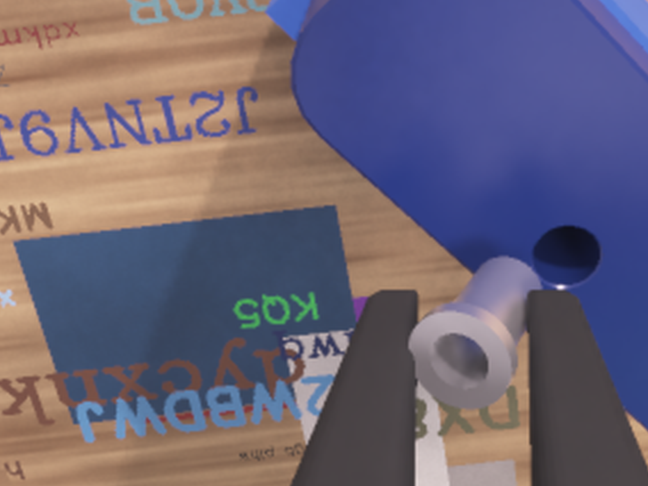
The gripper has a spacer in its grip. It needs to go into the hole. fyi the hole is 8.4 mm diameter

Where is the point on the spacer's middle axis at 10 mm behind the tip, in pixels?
(479, 332)

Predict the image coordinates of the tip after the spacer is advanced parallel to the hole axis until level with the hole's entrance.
(501, 247)

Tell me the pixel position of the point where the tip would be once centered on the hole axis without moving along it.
(577, 300)

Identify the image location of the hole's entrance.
(566, 257)

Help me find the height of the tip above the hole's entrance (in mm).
9.8

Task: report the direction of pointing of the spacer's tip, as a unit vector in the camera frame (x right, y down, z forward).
[0.33, -0.34, 0.88]

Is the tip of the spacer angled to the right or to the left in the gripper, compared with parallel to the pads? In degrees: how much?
20° right

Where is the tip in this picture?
(508, 289)

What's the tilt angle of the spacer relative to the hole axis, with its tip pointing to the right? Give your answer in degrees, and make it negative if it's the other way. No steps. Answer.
21

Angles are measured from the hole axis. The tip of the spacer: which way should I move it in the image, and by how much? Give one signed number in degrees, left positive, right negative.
21°

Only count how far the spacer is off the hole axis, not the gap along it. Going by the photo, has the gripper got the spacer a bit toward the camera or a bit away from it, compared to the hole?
A bit toward the camera, 3.2 mm.

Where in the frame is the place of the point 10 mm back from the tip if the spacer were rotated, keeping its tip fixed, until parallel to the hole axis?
(515, 340)

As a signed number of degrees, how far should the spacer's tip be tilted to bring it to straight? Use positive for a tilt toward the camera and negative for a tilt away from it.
+8°

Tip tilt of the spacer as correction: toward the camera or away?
As correction, the tip should be tilted 8° toward the camera.

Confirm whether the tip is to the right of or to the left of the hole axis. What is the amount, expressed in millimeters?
7.5 mm left

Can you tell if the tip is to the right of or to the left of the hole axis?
Left

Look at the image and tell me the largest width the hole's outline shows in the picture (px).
69

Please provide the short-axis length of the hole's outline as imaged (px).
59

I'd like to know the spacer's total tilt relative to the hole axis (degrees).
23
